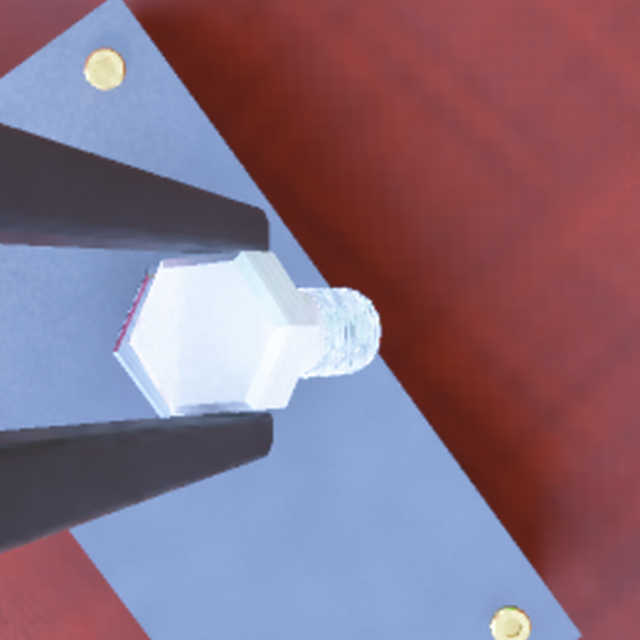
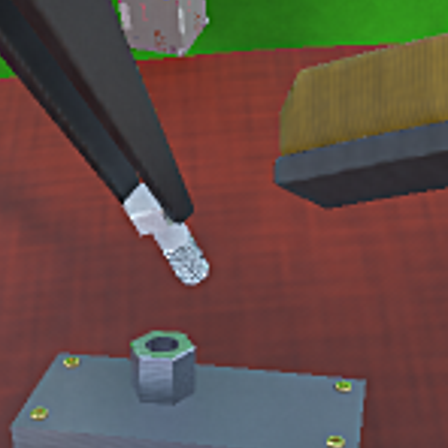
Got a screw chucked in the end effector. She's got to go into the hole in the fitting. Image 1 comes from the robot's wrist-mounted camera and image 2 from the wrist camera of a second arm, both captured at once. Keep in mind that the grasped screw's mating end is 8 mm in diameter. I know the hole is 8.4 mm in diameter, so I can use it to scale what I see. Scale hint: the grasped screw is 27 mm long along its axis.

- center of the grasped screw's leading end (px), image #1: (342,331)
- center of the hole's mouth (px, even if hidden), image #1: (197,343)
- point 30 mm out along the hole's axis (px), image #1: (201,376)
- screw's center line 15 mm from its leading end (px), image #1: (269,333)
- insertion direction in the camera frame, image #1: [-0.04, -0.09, 1.00]
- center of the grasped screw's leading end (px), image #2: (195,273)
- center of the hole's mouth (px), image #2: (162,344)
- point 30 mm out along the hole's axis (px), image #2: (159,230)
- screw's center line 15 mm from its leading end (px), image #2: (169,231)
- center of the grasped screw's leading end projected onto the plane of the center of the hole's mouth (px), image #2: (195,324)
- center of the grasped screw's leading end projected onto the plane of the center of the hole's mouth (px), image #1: (330,319)
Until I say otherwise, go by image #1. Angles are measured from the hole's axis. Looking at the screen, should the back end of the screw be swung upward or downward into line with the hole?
downward
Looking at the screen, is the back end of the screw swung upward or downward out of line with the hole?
upward
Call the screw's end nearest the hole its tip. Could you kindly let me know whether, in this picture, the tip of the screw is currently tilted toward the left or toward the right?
The tip is tilted toward the right.
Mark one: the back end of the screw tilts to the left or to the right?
left
